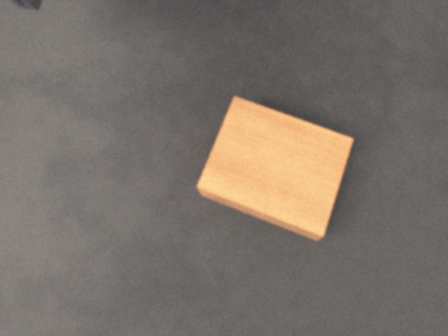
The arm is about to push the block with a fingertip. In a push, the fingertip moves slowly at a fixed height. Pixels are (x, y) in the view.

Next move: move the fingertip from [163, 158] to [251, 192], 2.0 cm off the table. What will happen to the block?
It slides, and turns counterclockwise by about 25° (seen from above).
